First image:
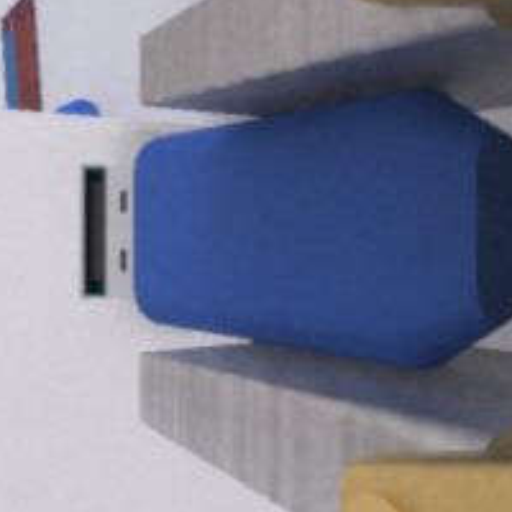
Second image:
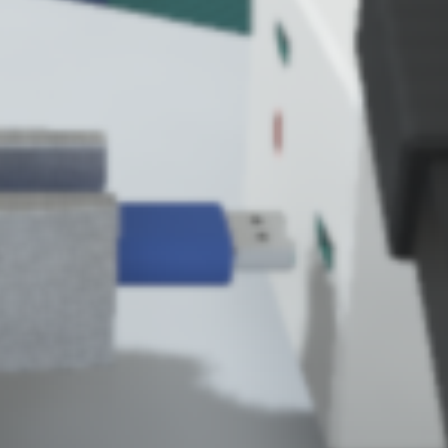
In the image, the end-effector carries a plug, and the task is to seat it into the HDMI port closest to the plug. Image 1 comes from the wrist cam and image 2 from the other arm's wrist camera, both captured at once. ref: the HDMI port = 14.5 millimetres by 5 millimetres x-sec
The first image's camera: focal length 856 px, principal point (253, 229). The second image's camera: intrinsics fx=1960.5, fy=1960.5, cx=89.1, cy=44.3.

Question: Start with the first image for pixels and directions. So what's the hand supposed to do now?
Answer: It's lined up and straight, so slide it straight in.
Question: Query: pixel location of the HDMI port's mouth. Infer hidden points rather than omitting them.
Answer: (104, 231)
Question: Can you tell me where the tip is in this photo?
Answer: (124, 231)
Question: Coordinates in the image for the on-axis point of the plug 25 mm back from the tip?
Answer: (259, 229)
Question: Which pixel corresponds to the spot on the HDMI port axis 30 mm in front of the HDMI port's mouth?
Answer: (258, 231)
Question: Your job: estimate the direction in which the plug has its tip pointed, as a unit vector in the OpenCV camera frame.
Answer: [-0.58, 0.01, 0.81]
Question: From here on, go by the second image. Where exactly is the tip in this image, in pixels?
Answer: (288, 242)
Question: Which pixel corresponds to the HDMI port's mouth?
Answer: (324, 243)
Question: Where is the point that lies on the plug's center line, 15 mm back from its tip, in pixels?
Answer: (184, 243)
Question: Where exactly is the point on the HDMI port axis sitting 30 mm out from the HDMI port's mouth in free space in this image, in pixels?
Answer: (117, 244)
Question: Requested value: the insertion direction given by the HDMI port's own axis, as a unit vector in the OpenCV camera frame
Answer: [1.00, 0.00, 0.06]
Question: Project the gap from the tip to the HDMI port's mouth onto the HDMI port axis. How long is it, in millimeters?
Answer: 5.3 mm
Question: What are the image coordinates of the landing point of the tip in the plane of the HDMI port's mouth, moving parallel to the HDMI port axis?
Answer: (324, 242)
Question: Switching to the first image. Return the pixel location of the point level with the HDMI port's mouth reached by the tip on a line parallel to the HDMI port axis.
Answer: (102, 231)
